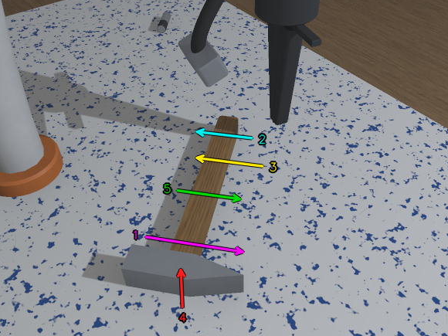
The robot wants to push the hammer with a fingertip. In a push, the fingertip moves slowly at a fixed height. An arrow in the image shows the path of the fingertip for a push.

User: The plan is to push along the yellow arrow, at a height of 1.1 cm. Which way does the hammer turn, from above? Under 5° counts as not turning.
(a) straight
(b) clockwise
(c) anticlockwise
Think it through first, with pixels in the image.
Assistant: The push goes from [262, 166] to [196, 157].
In the image, it goes mostly left.
The center of mass is at [178, 260].
The push's line passes above the center of mass.
Pushing left, above the center of mass, turns it counterclockwise.
Answer: c
